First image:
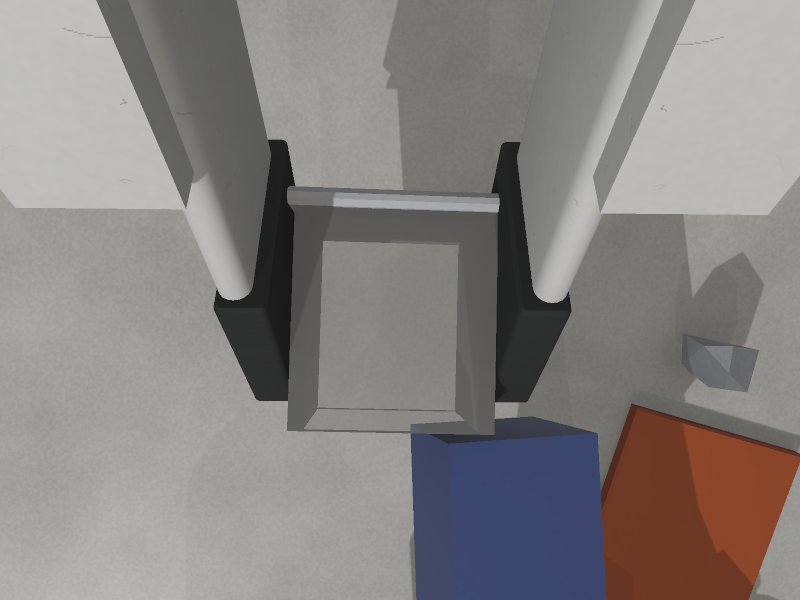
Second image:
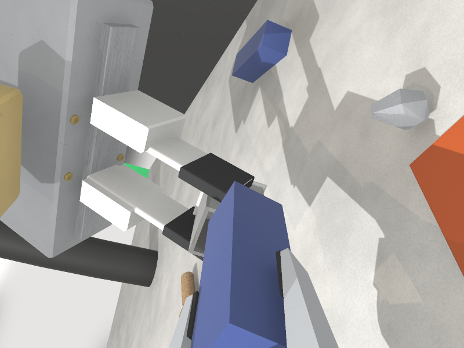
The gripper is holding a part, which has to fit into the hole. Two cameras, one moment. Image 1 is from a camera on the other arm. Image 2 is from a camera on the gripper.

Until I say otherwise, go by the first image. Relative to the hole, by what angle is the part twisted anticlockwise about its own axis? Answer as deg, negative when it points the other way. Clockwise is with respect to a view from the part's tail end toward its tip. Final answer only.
-10
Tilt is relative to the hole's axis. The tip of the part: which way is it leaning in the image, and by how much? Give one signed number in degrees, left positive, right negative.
3°
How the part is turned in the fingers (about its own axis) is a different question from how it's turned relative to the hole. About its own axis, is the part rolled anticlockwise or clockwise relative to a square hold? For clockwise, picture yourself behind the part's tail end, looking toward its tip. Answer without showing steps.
Anticlockwise
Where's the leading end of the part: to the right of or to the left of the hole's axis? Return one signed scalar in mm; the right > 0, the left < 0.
17
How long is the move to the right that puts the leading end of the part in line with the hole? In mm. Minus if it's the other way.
-17
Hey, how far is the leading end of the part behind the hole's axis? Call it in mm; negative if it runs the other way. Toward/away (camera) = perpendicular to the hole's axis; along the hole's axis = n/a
5
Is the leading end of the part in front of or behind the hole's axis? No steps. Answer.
Behind
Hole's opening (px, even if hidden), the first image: (388, 419)
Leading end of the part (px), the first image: (496, 428)
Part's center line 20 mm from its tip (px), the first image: (501, 555)
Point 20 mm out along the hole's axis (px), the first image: (385, 549)
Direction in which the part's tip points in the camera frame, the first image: [-0.03, -1.00, 0.06]
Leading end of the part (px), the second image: (244, 213)
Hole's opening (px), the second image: (225, 239)
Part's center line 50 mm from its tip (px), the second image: (246, 300)
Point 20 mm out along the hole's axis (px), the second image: (223, 270)
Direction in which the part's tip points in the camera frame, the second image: [0.02, -0.44, 0.90]
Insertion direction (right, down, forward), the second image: [0.03, -0.50, 0.87]
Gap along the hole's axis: 1 mm
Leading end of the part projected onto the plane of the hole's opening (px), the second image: (244, 211)
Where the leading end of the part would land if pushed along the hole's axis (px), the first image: (496, 419)
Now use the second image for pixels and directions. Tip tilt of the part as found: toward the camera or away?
As found, the tip is tilted 3° away from the camera.
